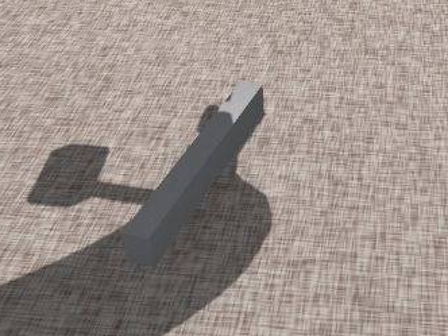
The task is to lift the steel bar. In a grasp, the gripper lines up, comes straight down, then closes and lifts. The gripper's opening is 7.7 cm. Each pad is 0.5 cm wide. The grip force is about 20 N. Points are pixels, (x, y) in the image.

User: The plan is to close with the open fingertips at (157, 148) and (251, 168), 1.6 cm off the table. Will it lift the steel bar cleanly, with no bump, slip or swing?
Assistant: Yes
